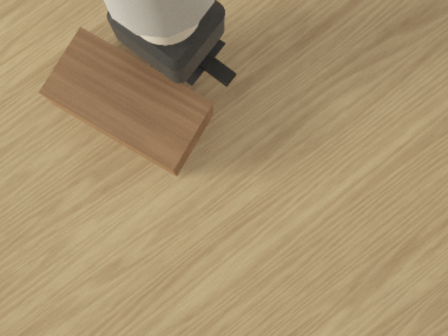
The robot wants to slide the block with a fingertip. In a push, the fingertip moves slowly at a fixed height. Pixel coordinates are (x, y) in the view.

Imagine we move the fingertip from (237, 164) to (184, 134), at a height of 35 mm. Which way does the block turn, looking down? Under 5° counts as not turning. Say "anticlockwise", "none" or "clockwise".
none
